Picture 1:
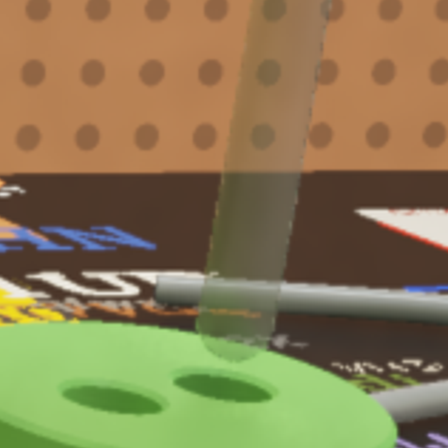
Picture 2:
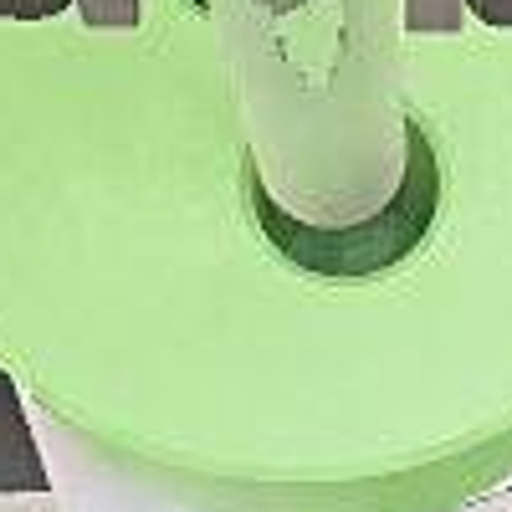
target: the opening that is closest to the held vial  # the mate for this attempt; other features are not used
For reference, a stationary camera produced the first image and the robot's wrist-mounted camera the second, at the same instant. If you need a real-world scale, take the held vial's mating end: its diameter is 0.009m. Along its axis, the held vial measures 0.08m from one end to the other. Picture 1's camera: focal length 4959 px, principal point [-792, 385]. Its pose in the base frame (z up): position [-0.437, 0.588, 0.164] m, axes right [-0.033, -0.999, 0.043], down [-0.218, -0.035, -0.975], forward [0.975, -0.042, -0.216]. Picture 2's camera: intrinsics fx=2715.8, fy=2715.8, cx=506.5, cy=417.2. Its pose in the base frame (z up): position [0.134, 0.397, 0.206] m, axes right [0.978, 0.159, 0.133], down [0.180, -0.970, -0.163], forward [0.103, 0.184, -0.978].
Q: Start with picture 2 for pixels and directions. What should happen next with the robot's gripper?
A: It's lined up and straight, so push it straight in.
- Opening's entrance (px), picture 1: [223, 384]
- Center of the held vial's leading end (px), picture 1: [229, 358]
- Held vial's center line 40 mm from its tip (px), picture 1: [285, 35]
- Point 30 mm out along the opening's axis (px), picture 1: [264, 143]
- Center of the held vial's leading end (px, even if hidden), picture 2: [334, 169]
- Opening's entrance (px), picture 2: [345, 182]
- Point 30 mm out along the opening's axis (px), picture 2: [328, 58]
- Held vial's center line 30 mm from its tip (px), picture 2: [311, 39]
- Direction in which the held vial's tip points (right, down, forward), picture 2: [-0.02, 0.13, 0.99]
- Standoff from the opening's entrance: 3.4 mm
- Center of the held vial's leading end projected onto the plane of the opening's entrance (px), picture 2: [336, 181]
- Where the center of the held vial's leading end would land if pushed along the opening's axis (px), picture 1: [224, 386]
